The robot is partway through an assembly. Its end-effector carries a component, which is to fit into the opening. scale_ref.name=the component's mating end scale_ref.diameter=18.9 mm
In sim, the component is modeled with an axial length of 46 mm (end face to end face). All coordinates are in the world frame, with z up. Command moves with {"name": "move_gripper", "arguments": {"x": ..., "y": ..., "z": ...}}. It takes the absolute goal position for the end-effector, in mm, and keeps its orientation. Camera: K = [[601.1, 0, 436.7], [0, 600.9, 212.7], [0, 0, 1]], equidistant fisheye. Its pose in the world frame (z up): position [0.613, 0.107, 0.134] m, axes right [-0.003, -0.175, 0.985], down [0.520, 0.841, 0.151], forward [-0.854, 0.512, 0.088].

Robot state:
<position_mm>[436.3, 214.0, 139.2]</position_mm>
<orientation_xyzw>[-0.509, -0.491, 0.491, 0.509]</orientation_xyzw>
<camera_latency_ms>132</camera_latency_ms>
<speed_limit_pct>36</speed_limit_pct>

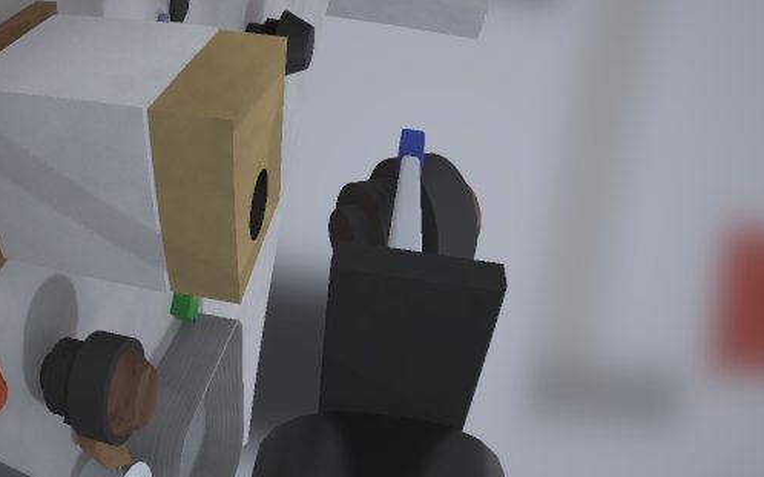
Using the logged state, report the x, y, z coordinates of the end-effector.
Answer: [436.3, 214.0, 139.2]

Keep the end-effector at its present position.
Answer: {"name": "move_gripper", "arguments": {"x": 436.3, "y": 214.0, "z": 139.2}}
